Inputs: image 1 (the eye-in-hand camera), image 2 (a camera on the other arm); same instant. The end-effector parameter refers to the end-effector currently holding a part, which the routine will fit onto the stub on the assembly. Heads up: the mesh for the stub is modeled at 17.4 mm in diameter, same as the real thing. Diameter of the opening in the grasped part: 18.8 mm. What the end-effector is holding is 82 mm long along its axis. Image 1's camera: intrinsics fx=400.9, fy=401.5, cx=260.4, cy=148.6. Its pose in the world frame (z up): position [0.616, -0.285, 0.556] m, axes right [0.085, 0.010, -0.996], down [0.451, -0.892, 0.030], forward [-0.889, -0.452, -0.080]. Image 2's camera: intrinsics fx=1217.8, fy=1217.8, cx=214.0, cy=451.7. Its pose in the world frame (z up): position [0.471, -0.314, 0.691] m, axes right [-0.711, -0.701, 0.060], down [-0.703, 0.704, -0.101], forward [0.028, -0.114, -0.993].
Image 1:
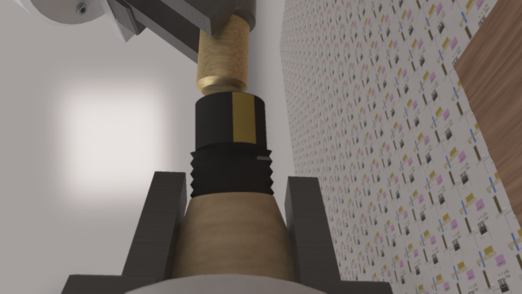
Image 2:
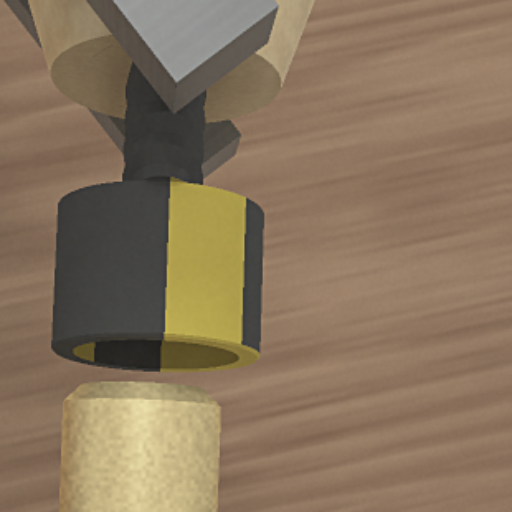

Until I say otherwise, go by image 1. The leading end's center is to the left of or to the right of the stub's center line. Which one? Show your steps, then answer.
Leading end at [230, 105], stub at [221, 92]
Gap along the axis ≈ 3.9 mm
Pushed straight on, it lands at [230, 94]
Its miss has a component of 9.3 px to the right
Scale that way ≈ 2.95 px/mm
Offset = 9.3 / 2.95 = 3.2 mm
=> right
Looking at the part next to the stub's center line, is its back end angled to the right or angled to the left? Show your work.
Leading end at [230, 105]
50 mm back along its center line: [234, 258]
If it were straight, that would be at [222, 258]
The difference has a component of 11.4 px to the right
At about 3.29 px/mm, that's 11.4 / 3.29 = 3.5 mm
Its back end leans asin(3.5 / 50) = 4° that way, so its leading end points to the left
=> right
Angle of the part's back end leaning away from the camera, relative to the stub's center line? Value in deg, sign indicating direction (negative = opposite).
0
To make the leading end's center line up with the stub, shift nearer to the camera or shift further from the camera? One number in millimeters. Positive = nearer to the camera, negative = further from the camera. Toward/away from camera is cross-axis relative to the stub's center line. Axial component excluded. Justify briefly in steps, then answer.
Image 1: leading end at [230, 105], stub at [221, 92]
Image 2: leading end at [156, 355], stub at [142, 387]
Let g be the gap along the axis, d the offset away from image 1's camera, and s the offset to the right in image 1
s ≈ 3.1 mm
In image 1 it looks 4.0 mm out along the axis: 0.91 g + 0.41 d - 0.01 s = 4.0
In image 2 it looks 1.4 mm across the axis (right is positive): 1.0 d + 0.04 s = 1.4
Solving: g = 3.9 mm, d = 1.3 mm
=> +1.3
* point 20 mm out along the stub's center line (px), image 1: [218, 149]
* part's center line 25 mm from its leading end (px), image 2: [164, 141]
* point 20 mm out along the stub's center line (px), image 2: [149, 207]
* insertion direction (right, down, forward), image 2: [-0.03, 1.00, -0.03]
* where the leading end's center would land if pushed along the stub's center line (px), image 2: [154, 389]
